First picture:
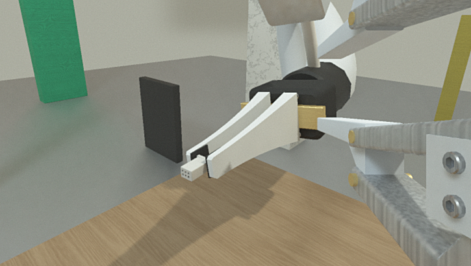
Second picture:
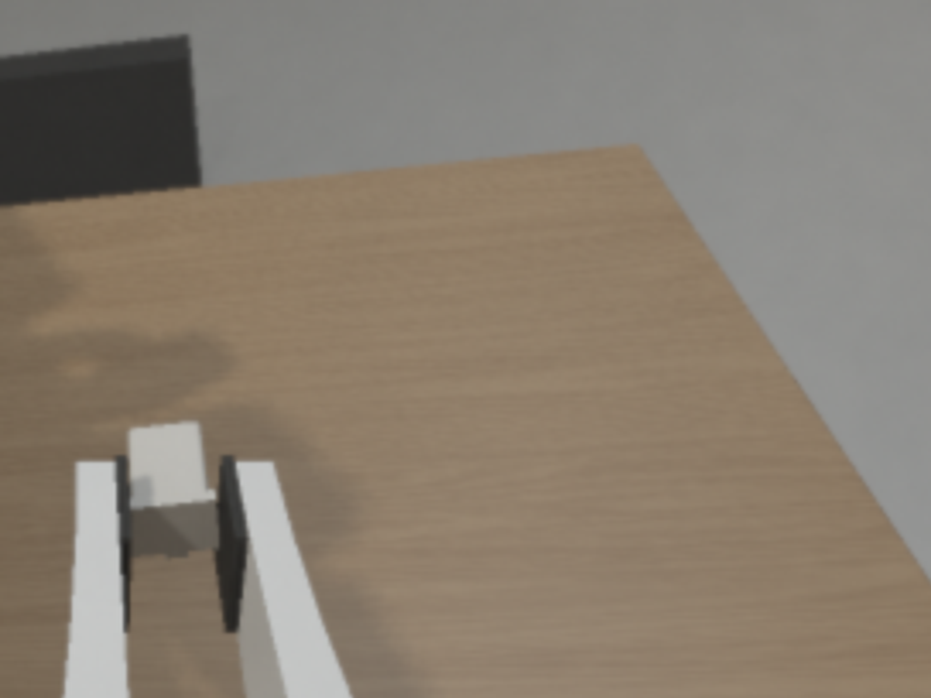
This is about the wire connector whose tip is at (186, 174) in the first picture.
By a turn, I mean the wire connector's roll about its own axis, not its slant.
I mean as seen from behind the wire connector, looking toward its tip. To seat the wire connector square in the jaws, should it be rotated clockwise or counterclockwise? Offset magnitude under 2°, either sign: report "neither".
clockwise
